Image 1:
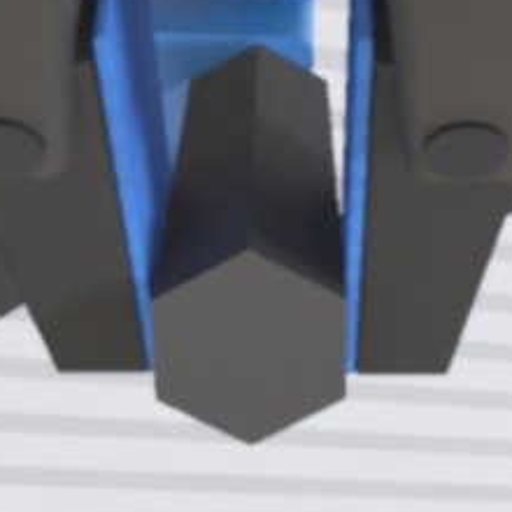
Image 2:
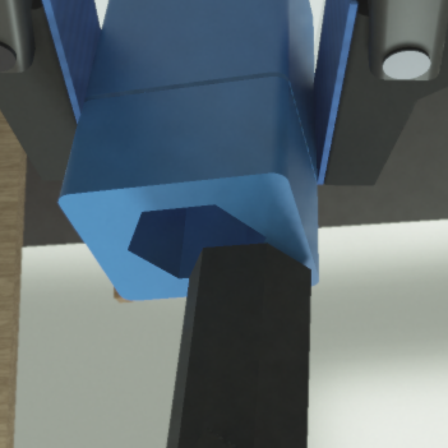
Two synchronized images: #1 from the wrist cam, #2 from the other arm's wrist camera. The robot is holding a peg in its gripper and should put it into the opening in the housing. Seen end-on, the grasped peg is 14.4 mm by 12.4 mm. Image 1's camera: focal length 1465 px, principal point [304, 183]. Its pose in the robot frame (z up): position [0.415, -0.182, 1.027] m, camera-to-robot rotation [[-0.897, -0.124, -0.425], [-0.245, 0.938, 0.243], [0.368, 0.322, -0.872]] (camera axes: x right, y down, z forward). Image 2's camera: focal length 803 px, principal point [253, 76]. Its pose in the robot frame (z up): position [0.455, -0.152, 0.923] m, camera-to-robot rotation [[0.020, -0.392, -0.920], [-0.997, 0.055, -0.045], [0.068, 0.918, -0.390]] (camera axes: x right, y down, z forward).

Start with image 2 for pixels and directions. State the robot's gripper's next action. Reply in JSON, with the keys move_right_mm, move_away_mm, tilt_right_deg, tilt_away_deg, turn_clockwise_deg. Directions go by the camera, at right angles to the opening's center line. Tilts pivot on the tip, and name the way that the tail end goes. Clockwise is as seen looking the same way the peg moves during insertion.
{"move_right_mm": -6.2, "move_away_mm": -4.7, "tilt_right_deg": 2, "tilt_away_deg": -2, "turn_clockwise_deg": 2}
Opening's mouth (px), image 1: [189, 161]
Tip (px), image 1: [259, 117]
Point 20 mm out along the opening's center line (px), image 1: [169, 247]
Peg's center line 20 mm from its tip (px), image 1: [255, 207]
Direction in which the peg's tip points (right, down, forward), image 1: [-0.01, -0.39, 0.92]
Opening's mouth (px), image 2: [195, 243]
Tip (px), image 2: [249, 273]
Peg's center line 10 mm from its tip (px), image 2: [242, 359]
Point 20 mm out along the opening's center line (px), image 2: [176, 431]
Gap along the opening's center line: 0 mm
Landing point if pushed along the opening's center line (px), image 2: [249, 270]
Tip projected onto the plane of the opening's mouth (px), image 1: [259, 116]
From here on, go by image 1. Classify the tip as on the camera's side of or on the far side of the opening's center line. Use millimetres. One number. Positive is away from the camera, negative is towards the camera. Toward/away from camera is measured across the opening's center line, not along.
-5
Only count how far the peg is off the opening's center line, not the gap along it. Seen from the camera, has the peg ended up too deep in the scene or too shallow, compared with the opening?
Too shallow
